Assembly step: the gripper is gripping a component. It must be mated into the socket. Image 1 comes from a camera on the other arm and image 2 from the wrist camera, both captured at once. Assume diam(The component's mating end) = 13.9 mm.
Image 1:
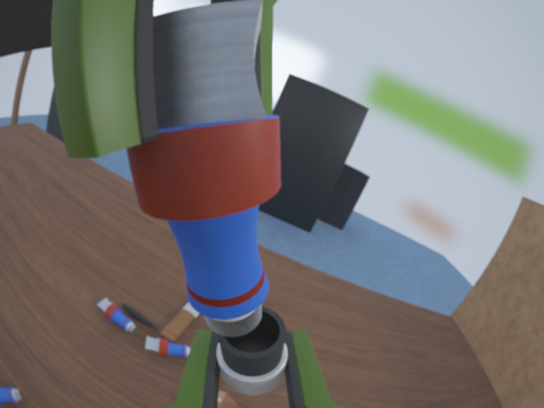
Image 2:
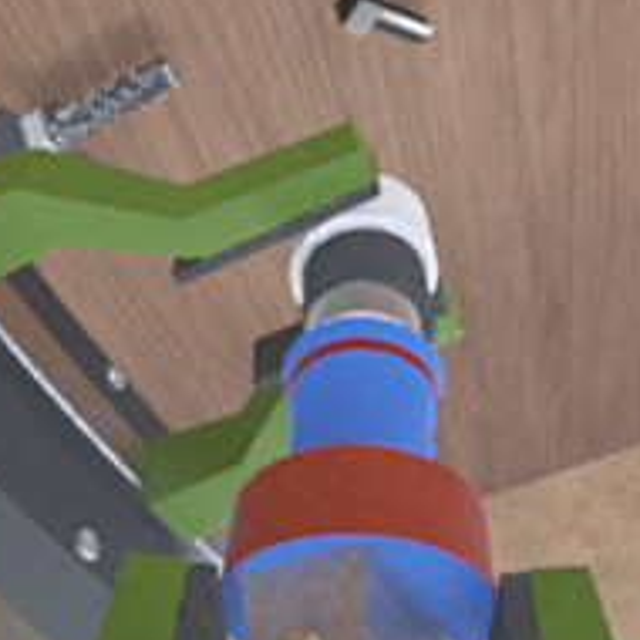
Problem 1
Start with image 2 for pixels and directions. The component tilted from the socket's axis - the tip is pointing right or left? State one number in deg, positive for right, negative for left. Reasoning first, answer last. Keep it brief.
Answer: Tip at [364, 326]
30 mm back along its center line: [359, 507]
If it were straight, that would be at [384, 518]
The difference has a component of 23.2 px left
At about 10.5 px/mm, that's 23.2 / 10.5 = 2.2 mm
Its rear end leans asin(2.2 / 30) = 4° that way, so its tip points right
Answer: +4

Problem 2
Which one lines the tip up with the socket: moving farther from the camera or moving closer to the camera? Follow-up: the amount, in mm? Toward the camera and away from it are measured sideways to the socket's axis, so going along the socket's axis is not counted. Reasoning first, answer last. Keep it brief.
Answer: Image 2: tip at [364, 326], socket at [369, 330]
Image 1: tip at [233, 314], socket at [251, 329]
Let g be the gap along the axis, d the offset away from image 2's camera, and s the offset to the right in image 2
s ≈ -0.5 mm
In image 2 it looks -0.6 mm out along the axis: 0.65 g + 0.76 d = -0.6
In image 1 it looks 3.6 mm out along the axis: 0.58 g - 0.3 d + 0.75 s = 3.6
Solving: g = 4.5 mm, d = -4.6 mm
Answer: 4.6 mm farther

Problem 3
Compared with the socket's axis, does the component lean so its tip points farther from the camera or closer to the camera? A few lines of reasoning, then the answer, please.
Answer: If it were straight, the component would be seen about 40° from end-on
It's seen about 36° from end-on
Its rear end leans 40 - 36 = 4° closer to the camera, so its tip points farther from the camera
Answer: farther
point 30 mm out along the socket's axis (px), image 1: [252, 226]
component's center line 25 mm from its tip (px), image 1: [215, 228]
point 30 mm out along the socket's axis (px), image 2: [388, 510]
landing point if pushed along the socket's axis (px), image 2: [362, 303]
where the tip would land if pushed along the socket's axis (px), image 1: [234, 325]
